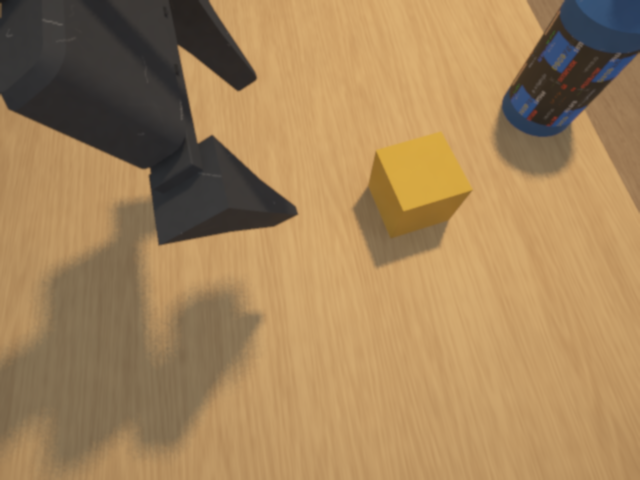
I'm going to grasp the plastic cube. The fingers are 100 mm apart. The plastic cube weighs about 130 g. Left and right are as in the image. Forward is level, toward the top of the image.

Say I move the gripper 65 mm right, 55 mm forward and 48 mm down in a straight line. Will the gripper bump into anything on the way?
Yes.
